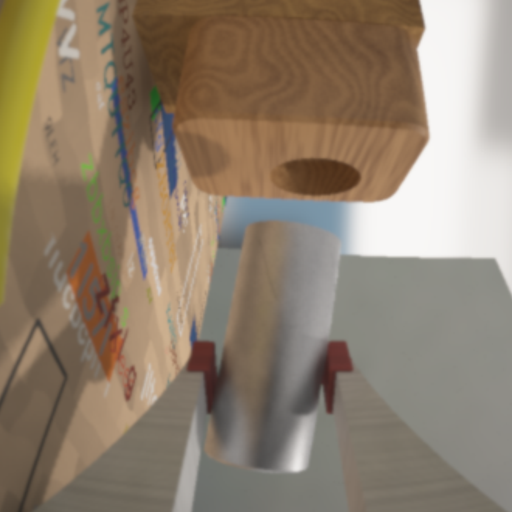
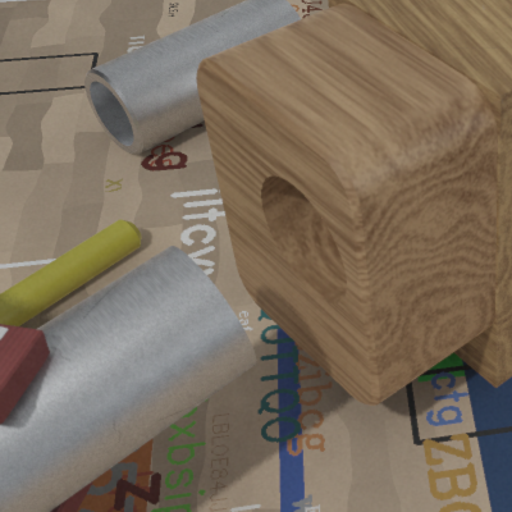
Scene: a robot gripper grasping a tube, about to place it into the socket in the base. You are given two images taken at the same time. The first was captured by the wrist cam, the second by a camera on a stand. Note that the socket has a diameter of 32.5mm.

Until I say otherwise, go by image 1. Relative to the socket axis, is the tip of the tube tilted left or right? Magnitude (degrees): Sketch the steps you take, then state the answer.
Tip at x=293, y=237
50 mm back along its center line: x=268, y=390
If it were straight, that would be at x=286, y=392
The difference has a component of 18.5 px left
At about 3.27 px/mm, that's 18.5 / 3.27 = 5.7 mm
Its rear end leans asin(5.7 / 50) = 7° that way, so its tip points right
Answer: right, 7°
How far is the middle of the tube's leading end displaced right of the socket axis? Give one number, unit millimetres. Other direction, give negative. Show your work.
Tip at x=293, y=237, socket at x=315, y=178
Gap along the axis ≈ 22.9 mm
Pushed straight in, it lands at x=295, y=174
Its miss has a component of 19.8 px left
Scale that way ≈ 2.85 px/mm
Offset = 19.8 / 2.85 = 6.9 mm
Answer: -6.9
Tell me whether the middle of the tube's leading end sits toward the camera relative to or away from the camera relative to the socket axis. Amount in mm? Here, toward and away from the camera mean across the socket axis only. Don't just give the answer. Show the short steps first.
Image 1: tip at x=293, y=237, socket at x=315, y=178
Image 2: tip at x=212, y=306, socket at x=302, y=240
Let g be the gap along the axis, d the offset away from image 1's camera, and s the offset to the right in image 1
s ≈ -6.9 mm
In image 1 it looks 19.5 mm out along the axis: 0.91 g + 0.41 d + 0.01 s = 19.5
In image 2 it looks 23.9 mm out along the axis: 0.93 g - 0.26 d - 0.24 s = 23.9
Solving: g = 23.0 mm, d = -3.3 mm
Answer: toward, 3.3 mm
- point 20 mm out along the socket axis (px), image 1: x=314, y=232
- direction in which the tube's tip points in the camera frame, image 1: [0.17, -0.91, 0.39]
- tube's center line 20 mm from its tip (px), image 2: x=130, y=360
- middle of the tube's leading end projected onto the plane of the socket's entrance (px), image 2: x=299, y=257
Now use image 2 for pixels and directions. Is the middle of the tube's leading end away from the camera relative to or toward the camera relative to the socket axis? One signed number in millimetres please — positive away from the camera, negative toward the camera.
7.0
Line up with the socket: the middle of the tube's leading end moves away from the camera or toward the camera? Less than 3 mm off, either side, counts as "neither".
toward
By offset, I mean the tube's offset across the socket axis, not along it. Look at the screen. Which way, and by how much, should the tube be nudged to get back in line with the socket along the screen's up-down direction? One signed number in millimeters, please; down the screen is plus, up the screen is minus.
-2.9 mm
